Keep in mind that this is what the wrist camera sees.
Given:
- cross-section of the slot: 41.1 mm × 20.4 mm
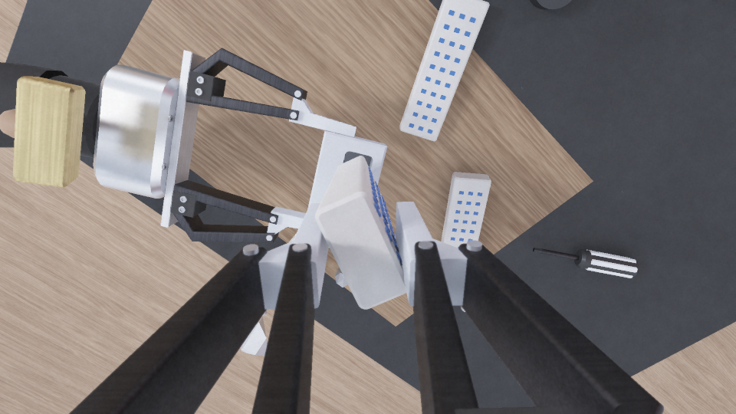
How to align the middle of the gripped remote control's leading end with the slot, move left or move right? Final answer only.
left
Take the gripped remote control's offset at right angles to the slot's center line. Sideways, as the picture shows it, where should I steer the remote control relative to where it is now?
Further left
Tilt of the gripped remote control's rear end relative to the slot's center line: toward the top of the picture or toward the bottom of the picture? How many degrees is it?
0°
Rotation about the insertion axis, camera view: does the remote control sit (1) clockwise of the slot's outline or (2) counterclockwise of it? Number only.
2
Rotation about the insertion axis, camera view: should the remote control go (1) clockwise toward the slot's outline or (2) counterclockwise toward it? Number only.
1
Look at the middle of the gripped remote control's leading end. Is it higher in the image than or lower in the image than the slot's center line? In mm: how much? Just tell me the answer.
lower, 1.6 mm
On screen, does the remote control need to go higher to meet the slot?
Yes
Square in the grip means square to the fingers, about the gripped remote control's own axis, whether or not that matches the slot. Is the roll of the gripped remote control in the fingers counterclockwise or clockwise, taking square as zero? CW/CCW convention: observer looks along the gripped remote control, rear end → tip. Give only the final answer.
counterclockwise
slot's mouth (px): (353, 181)
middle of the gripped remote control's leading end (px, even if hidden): (362, 187)
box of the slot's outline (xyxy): [333, 150, 373, 211]
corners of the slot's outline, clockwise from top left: (345, 150), (373, 157), (360, 211), (333, 205)
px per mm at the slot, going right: 1.4
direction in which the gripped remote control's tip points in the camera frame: [-0.02, -0.22, 0.97]
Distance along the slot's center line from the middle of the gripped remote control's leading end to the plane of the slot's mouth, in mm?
Unclear from nearly end-on: probably 2 to 31 mm. A look from the side would help.
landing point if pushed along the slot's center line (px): (362, 183)
